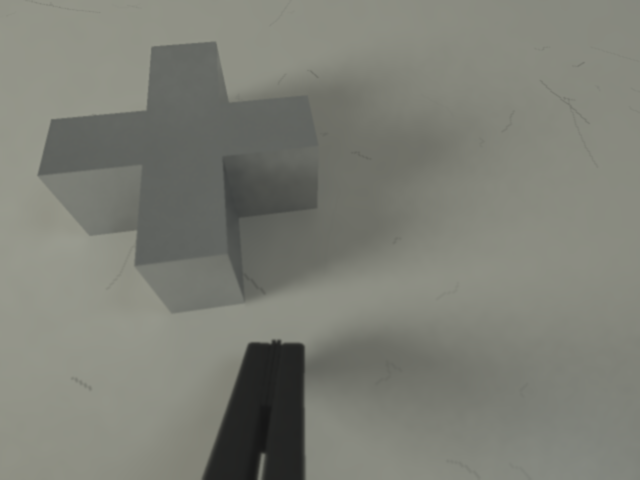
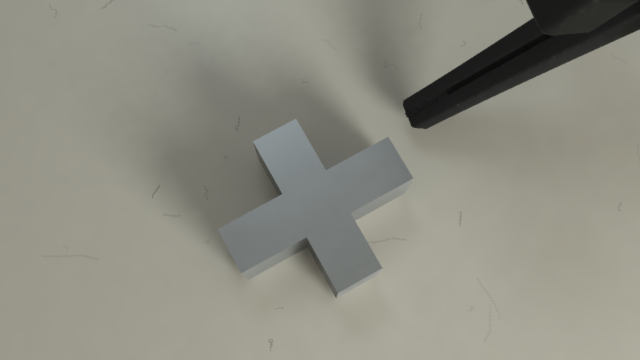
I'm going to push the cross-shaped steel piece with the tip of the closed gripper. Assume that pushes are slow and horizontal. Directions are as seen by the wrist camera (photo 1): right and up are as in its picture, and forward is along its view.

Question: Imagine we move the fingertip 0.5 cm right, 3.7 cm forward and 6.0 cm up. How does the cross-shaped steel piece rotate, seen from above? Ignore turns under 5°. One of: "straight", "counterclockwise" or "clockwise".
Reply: counterclockwise

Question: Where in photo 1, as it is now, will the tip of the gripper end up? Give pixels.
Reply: [301, 167]
